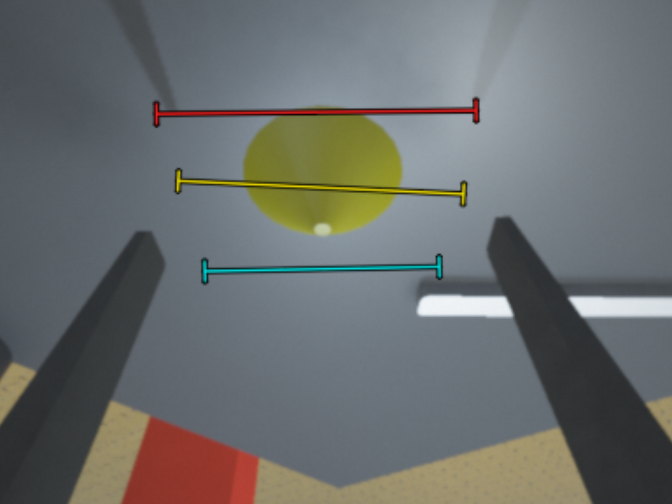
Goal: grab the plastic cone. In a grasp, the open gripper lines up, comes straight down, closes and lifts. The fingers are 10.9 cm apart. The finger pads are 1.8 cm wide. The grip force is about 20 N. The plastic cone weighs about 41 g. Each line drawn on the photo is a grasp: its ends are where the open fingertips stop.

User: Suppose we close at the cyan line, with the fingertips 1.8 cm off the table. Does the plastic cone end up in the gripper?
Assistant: No
